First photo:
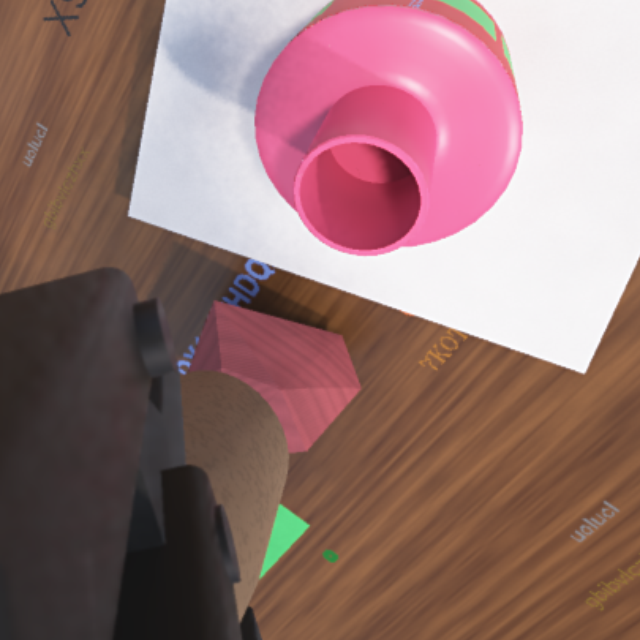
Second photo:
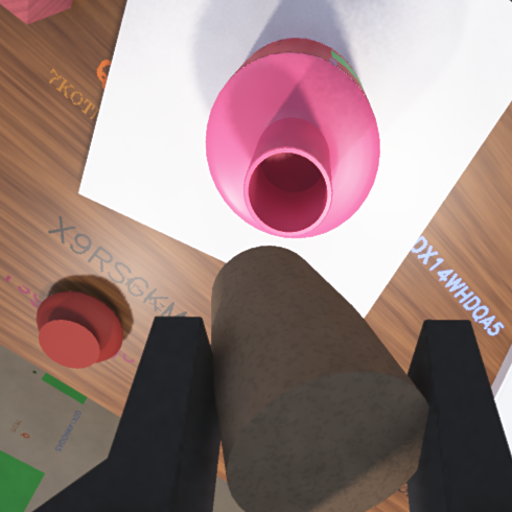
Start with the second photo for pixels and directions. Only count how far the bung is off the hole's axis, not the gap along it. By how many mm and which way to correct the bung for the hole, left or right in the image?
1.7 mm right
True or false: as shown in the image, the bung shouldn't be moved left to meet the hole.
True
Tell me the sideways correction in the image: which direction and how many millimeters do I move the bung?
Right, 1.7 mm
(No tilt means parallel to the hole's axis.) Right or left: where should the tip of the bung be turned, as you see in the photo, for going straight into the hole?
right
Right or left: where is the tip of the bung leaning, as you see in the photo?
left
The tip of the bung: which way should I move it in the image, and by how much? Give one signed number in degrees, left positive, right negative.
-16°
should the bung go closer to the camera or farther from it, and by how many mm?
farther from the camera, 8.7 mm
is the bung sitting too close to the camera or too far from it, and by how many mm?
too close to the camera, 8.7 mm
